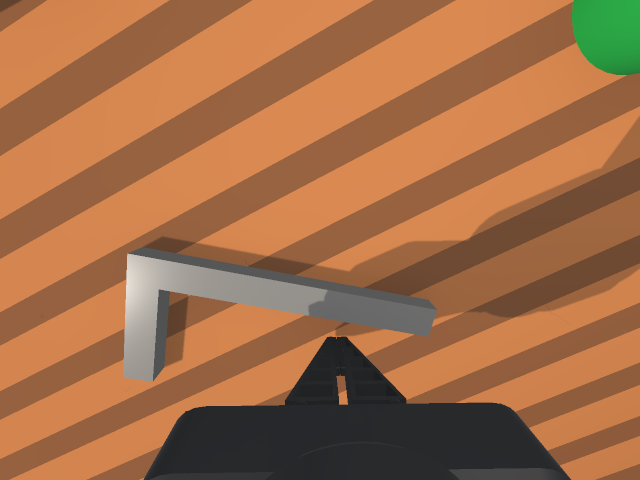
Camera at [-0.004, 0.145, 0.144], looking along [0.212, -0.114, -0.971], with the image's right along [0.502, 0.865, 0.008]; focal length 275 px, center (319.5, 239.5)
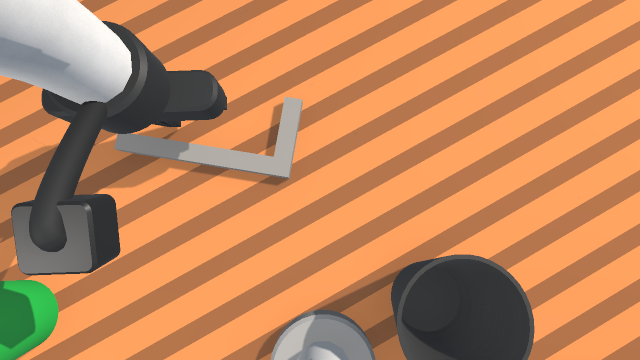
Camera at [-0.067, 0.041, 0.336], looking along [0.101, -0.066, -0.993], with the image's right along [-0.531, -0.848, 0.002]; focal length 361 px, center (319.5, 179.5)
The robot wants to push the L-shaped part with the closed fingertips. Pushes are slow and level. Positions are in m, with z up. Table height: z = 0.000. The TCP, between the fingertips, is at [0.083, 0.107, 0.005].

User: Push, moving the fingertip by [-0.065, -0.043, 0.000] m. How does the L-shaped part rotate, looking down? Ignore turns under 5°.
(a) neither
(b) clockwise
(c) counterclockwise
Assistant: a

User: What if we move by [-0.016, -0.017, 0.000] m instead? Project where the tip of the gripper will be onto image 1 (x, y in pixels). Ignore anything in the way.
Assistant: [297, 332]
